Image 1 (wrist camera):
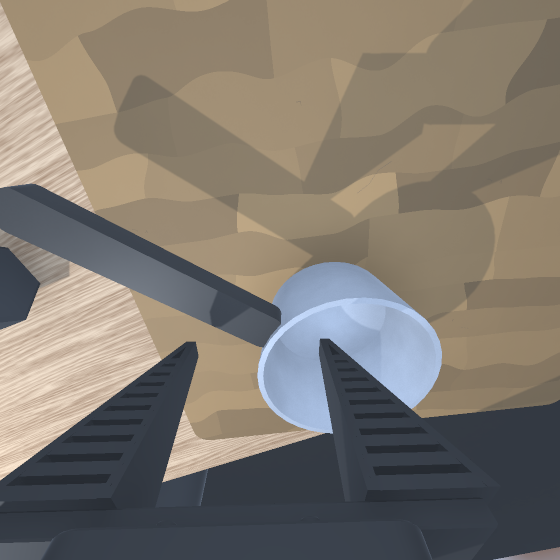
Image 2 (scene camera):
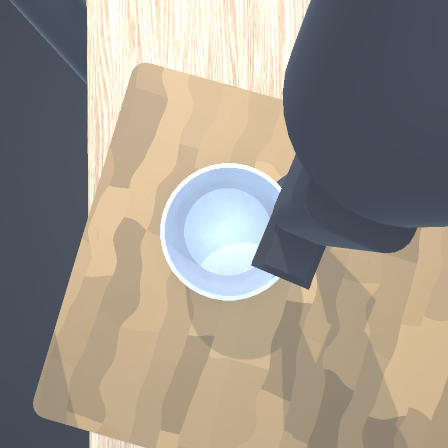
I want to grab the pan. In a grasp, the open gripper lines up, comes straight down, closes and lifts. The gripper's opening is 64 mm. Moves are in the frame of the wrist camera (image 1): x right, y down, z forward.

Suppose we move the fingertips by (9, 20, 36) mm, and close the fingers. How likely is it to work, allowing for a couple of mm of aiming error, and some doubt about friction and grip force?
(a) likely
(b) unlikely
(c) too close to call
a

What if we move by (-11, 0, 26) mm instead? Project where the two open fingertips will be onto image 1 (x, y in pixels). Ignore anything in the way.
(193, 337) and (295, 335)

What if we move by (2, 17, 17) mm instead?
(209, 370) and (317, 368)

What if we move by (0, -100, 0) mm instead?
(197, 158) and (319, 157)

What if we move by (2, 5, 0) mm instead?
(200, 357) and (322, 355)

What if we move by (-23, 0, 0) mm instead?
(153, 348) and (275, 346)

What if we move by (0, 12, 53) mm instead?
(220, 345) and (308, 343)

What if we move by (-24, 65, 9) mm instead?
(160, 460) and (274, 457)
